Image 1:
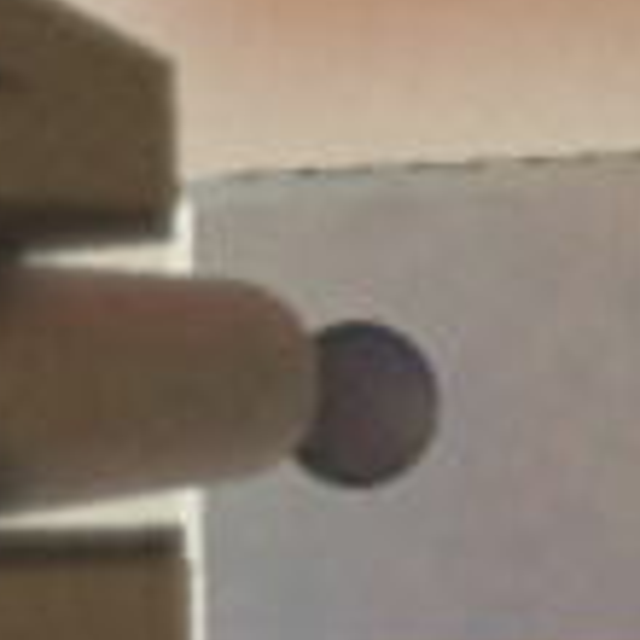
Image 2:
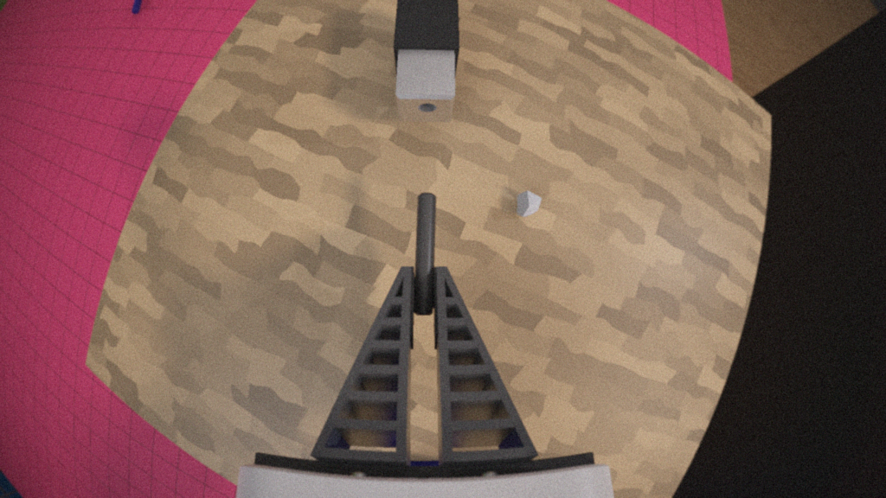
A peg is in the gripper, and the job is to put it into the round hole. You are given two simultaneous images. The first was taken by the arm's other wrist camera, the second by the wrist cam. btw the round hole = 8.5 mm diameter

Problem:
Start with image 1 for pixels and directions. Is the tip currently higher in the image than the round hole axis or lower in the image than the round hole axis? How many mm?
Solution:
0 mm
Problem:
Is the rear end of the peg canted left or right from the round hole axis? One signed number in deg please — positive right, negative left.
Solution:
-1
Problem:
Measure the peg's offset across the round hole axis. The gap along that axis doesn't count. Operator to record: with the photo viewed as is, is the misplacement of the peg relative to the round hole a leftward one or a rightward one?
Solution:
Rightward
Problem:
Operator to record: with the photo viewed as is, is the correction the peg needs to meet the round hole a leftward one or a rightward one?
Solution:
Leftward
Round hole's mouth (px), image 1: (356, 404)
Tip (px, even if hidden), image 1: (226, 380)
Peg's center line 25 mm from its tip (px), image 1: (56, 386)
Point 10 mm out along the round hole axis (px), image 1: (321, 402)
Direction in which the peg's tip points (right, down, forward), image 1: [0.28, -0.02, 0.96]
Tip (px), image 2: (427, 194)
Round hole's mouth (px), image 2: (427, 107)
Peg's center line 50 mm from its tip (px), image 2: (423, 313)
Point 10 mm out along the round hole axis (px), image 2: (427, 127)
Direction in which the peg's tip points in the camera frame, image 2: [0.03, -0.99, 0.14]
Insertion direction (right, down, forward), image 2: [0.00, -0.99, 0.12]
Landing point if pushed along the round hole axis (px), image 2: (428, 109)
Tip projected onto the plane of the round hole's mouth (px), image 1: (389, 395)
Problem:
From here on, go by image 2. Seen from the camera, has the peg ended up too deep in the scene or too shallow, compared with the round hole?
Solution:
Too deep
